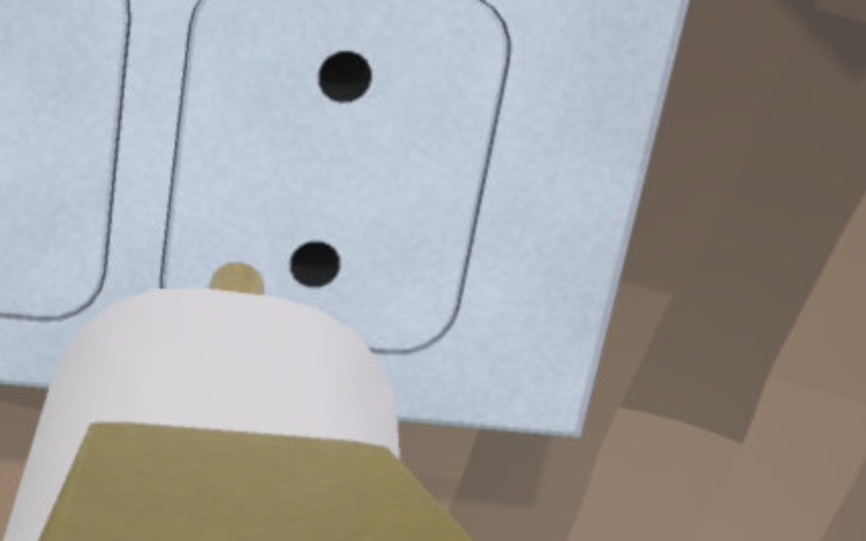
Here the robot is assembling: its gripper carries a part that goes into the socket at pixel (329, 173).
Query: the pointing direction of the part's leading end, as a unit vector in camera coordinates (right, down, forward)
[0.07, -0.47, 0.88]

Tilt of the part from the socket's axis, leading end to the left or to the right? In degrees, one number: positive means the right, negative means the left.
4

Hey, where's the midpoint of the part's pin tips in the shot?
(223, 392)

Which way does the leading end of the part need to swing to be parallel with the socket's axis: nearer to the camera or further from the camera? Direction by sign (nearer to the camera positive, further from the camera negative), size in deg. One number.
3

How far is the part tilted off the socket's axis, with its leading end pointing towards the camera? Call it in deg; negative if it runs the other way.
-3

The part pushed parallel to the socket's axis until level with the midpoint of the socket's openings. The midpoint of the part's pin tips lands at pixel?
(215, 231)

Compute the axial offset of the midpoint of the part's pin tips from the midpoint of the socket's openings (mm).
33 mm

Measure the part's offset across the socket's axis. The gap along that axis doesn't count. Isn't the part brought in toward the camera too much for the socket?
No

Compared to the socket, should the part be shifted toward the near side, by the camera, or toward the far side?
Toward the near side, 4 mm.
